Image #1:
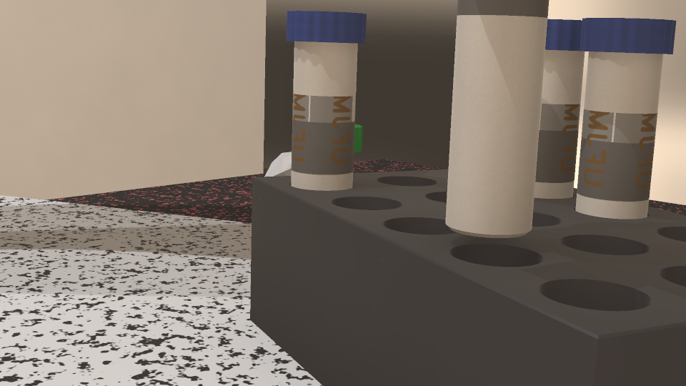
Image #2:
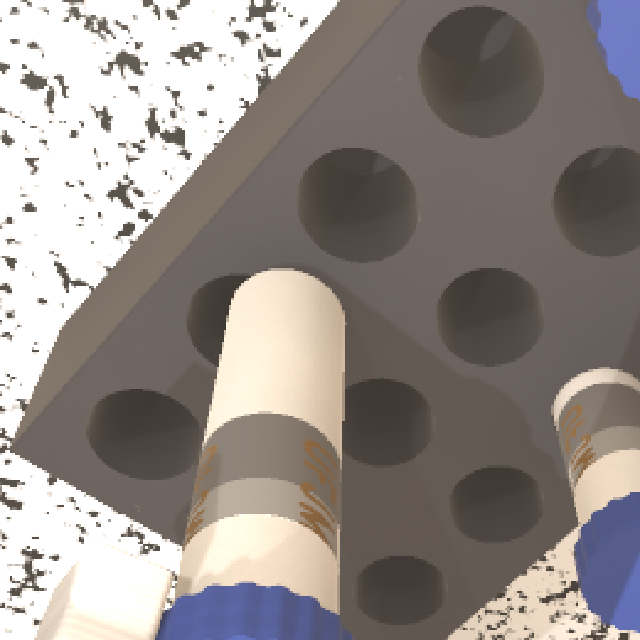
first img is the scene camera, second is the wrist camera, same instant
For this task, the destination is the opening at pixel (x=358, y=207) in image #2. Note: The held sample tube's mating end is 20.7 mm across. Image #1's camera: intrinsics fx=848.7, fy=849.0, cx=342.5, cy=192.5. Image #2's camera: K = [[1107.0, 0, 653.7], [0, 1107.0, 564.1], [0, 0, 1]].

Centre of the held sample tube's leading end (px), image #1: (487, 229)
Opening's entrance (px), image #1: (423, 225)
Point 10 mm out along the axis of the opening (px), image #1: (425, 188)
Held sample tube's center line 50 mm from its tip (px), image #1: (501, 19)
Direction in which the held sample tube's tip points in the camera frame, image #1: [-0.03, 0.98, 0.18]
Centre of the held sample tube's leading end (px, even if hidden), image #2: (288, 318)
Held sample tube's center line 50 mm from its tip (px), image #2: (272, 468)
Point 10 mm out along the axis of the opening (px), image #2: (358, 229)
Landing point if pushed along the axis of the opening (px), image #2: (289, 308)
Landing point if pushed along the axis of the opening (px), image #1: (486, 245)
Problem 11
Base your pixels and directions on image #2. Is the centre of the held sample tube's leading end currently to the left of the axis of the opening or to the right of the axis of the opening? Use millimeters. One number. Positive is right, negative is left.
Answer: -11.2
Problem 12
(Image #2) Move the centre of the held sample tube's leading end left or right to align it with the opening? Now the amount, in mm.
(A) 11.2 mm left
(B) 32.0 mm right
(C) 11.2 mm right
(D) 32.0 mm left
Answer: C
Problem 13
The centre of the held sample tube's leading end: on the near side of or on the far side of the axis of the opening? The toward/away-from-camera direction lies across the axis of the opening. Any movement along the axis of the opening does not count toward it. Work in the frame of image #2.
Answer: Far side
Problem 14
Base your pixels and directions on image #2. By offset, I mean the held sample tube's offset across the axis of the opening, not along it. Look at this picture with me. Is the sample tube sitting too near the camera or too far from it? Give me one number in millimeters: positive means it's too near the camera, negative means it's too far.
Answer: -22.0 mm
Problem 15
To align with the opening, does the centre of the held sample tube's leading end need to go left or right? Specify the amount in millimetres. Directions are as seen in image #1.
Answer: Left, 16.4 mm
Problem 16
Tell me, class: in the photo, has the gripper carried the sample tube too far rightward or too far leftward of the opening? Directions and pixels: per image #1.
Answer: It has carried it too far rightward.
